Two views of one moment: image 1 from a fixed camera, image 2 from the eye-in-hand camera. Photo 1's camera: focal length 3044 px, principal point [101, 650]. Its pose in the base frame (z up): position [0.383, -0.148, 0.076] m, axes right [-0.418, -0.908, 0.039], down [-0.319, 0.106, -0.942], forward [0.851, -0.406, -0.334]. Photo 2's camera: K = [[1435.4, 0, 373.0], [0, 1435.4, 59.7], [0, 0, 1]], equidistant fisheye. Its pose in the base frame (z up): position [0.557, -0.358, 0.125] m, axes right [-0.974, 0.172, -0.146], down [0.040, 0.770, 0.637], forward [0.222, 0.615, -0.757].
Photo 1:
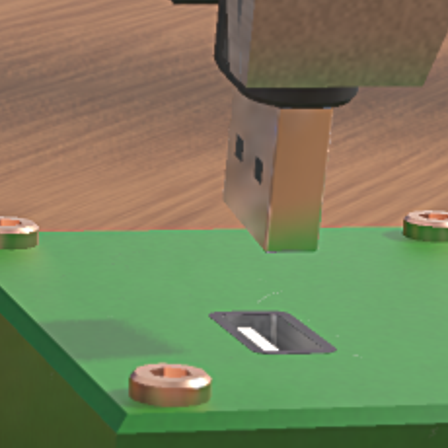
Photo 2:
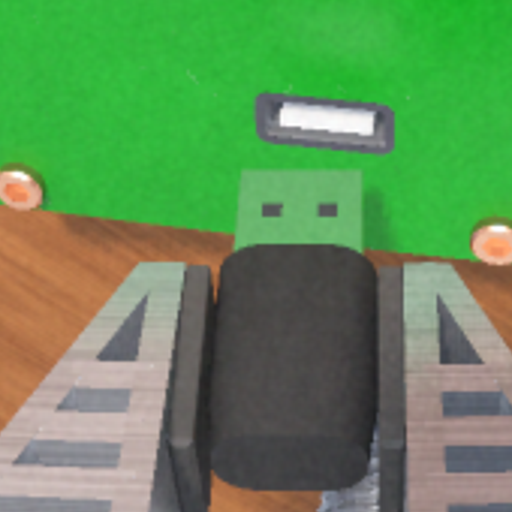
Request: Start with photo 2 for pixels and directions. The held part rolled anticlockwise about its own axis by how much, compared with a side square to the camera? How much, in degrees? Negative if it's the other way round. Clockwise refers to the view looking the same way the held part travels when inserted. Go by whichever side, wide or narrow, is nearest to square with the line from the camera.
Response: 4

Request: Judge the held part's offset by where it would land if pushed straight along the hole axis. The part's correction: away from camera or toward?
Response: Toward the camera.

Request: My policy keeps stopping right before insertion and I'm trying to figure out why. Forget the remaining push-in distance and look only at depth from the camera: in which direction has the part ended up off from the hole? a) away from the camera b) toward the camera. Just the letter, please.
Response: a

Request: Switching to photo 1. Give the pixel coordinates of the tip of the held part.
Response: [269, 226]

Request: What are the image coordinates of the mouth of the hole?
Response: [271, 332]

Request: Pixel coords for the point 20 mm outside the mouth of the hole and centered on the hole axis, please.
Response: [285, 83]

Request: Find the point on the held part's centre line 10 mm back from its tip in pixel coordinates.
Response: [281, 106]

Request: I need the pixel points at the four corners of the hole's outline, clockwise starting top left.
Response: [220, 315], [276, 313], [324, 350], [265, 351]

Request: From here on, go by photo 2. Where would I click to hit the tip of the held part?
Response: [302, 184]

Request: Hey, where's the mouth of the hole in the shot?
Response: [324, 123]

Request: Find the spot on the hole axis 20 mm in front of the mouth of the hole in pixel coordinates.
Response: [287, 268]

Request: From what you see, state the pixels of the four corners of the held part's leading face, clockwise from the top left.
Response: [240, 167], [363, 167], [363, 200], [243, 199]

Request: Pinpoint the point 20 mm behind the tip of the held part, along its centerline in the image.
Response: [295, 343]

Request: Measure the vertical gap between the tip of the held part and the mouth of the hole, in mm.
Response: 8.5

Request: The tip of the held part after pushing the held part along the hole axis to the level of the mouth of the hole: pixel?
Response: [317, 126]

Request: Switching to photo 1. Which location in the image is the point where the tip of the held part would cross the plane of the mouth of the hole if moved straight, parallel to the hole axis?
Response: [263, 330]
